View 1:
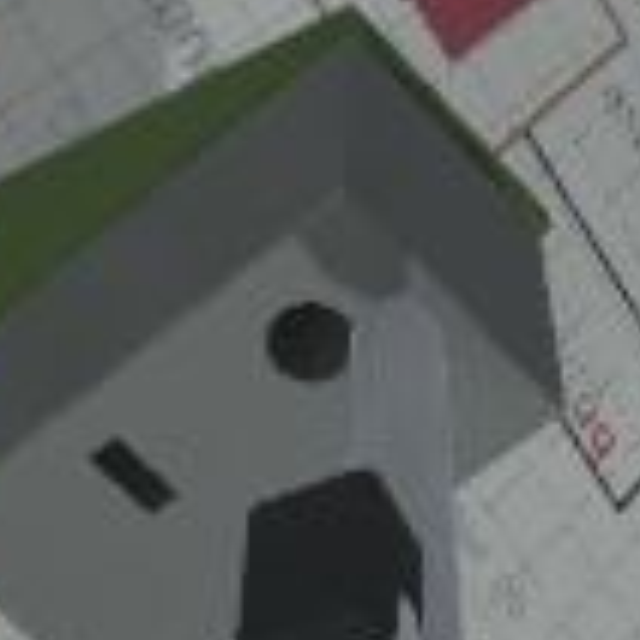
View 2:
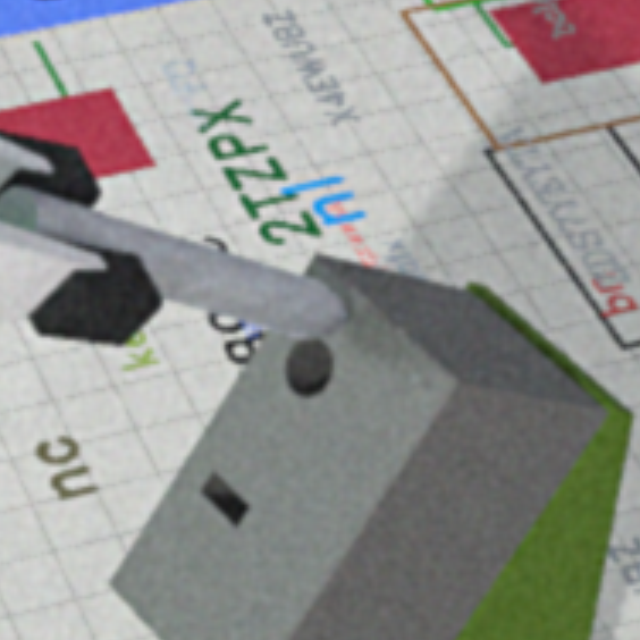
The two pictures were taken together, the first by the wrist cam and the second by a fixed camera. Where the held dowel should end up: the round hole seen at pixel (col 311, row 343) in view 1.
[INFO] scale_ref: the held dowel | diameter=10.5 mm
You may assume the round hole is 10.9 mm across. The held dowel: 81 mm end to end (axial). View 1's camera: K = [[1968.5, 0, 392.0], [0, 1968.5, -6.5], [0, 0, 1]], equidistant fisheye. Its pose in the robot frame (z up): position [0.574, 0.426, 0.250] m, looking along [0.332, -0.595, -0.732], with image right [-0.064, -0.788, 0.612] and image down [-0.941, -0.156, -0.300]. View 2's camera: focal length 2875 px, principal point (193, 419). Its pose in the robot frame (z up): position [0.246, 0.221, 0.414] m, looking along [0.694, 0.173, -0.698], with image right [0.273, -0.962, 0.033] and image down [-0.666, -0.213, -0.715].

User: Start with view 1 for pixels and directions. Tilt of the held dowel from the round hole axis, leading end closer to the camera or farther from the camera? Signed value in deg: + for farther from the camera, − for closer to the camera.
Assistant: 2.8
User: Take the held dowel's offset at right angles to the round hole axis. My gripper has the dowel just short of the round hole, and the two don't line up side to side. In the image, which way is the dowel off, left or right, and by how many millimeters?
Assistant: Right, 10 mm
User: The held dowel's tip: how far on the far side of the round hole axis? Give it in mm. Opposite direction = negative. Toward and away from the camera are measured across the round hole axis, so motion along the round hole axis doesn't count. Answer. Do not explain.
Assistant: -6
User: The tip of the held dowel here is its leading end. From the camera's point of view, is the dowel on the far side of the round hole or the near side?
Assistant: The near side
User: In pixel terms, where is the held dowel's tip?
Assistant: (396, 320)
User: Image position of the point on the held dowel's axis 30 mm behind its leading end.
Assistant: (398, 455)
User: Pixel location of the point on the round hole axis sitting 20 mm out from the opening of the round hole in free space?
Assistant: (304, 435)
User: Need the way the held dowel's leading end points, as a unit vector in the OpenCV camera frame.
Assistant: [-0.01, -0.29, 0.96]
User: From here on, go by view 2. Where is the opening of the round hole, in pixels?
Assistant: (309, 367)
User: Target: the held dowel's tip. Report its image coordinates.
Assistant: (330, 315)
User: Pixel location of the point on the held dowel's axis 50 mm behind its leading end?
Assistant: (142, 259)
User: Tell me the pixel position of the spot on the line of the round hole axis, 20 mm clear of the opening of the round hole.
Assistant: (238, 353)
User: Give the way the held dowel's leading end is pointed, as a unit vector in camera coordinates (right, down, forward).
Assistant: [0.64, 0.15, 0.75]
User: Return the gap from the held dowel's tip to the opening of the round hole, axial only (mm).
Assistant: 5 mm
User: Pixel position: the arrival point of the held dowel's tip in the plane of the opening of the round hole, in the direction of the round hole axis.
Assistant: (349, 320)
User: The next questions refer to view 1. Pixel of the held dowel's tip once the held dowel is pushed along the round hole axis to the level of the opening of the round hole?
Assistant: (395, 297)
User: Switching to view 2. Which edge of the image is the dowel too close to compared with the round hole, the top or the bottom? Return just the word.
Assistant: top
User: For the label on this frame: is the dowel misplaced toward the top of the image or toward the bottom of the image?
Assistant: Top
